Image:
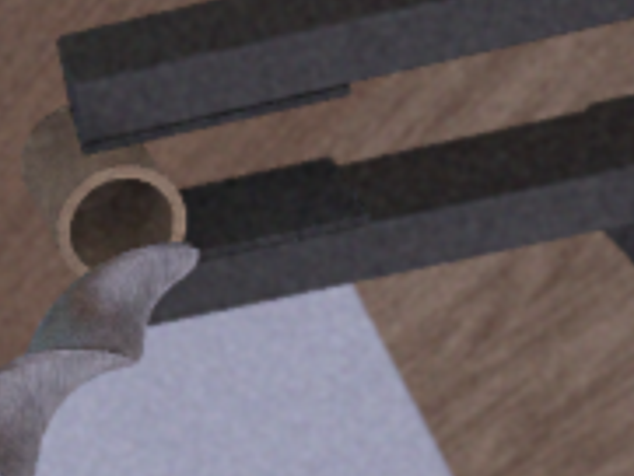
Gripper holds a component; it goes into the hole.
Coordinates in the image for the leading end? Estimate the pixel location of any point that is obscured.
(158, 267)
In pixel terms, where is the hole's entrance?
(121, 227)
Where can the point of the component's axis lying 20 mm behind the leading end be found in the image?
(91, 337)
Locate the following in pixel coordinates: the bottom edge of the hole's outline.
(118, 276)
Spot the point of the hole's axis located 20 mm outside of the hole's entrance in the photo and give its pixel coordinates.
(161, 290)
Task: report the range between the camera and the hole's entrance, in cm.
22.4 cm
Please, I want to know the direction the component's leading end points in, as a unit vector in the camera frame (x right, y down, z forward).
[0.49, -0.39, 0.78]
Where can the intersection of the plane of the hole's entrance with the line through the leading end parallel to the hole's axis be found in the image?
(116, 203)
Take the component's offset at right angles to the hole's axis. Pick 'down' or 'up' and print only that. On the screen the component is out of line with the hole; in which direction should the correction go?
down
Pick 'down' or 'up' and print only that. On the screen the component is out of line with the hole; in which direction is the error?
up
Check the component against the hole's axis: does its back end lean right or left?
left
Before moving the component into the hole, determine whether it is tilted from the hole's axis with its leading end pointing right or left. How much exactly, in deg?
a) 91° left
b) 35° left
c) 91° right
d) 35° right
d
